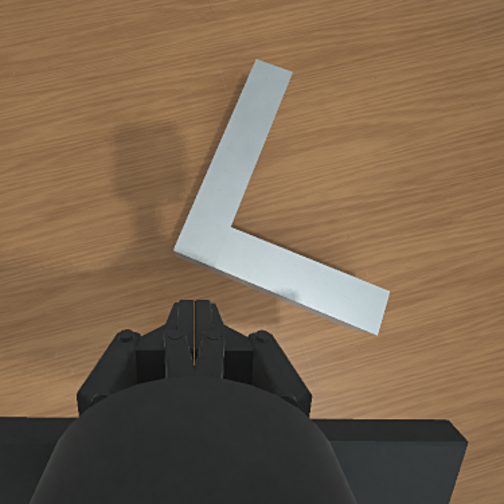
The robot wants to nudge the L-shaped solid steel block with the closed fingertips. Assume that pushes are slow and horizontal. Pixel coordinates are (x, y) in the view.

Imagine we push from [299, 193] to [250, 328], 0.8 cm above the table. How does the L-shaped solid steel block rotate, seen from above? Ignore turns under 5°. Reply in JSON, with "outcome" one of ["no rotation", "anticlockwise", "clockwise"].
{"outcome": "clockwise"}
